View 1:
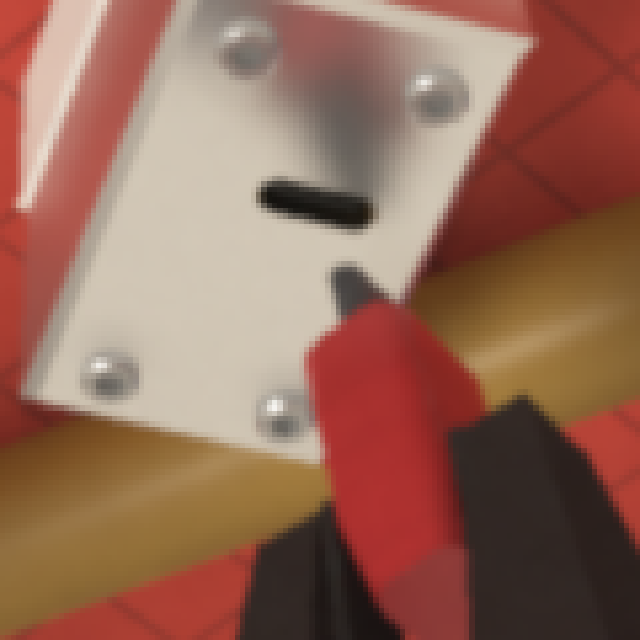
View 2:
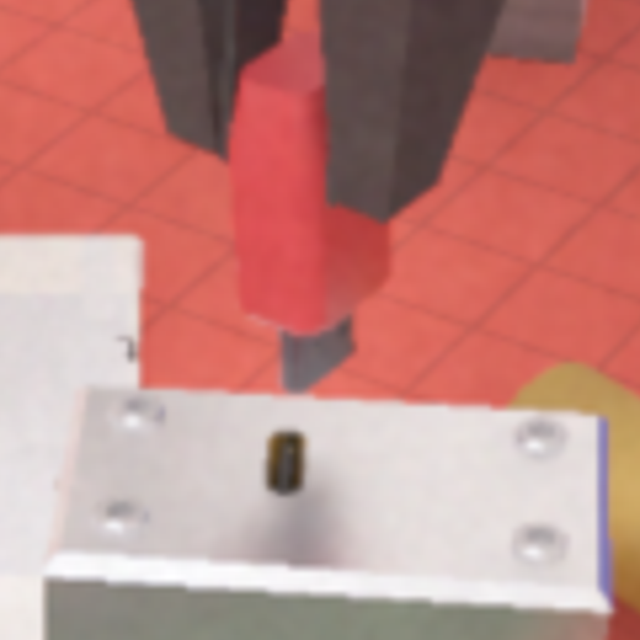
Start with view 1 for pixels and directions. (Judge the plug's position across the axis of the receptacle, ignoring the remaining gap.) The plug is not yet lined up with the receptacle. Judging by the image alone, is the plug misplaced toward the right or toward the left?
Toward the right
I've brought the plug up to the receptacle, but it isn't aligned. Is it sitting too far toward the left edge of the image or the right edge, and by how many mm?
The right edge, 3 mm
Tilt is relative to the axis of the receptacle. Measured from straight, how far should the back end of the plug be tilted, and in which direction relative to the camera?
4°, away from the camera
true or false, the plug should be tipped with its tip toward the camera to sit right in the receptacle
true
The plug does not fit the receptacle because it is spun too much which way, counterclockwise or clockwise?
clockwise
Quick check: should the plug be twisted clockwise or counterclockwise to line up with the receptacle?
counterclockwise
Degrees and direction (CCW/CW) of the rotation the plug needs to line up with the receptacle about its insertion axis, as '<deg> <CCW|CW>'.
33 CCW
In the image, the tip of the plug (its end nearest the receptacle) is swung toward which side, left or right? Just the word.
left
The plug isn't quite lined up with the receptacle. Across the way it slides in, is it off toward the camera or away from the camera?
away
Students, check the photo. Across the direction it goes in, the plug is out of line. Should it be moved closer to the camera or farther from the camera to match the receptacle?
Closer
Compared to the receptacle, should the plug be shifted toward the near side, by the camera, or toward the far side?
Toward the near side, 4 mm.
